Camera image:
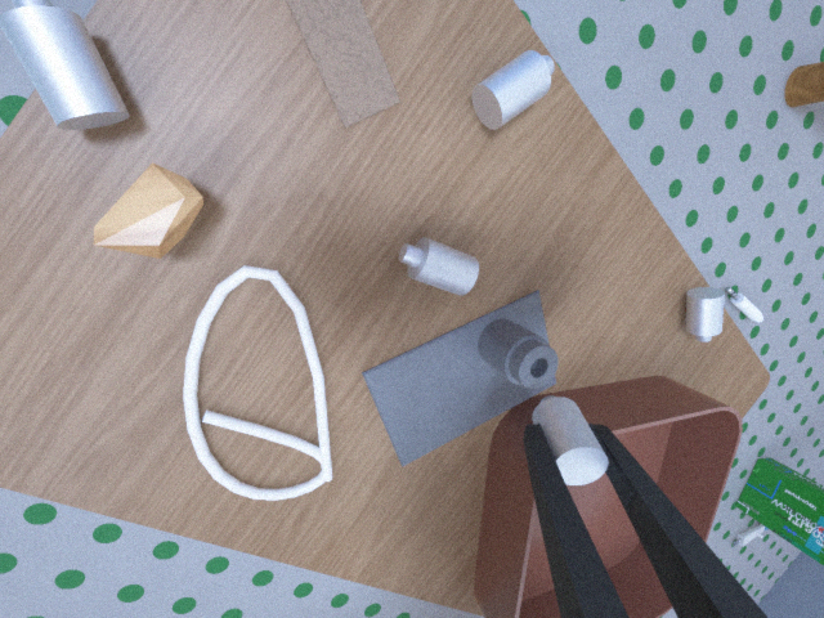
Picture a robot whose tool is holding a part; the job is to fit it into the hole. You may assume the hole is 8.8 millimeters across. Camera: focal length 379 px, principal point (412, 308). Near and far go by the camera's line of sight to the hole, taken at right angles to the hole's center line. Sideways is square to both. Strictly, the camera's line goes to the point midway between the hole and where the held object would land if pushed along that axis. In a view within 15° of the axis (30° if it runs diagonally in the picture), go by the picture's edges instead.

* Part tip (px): (549, 403)
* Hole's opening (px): (539, 368)
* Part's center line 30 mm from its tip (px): (579, 465)
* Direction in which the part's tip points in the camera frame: [0.00, -0.45, 0.90]
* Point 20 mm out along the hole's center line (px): (574, 390)
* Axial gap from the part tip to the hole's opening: 12 mm
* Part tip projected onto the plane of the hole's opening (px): (529, 388)
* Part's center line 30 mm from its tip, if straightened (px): (611, 449)
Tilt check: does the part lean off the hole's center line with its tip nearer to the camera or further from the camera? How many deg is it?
Further, 10°
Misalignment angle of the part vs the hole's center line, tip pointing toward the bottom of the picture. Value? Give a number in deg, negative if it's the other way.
-19
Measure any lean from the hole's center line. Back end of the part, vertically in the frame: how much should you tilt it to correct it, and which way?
19°, up
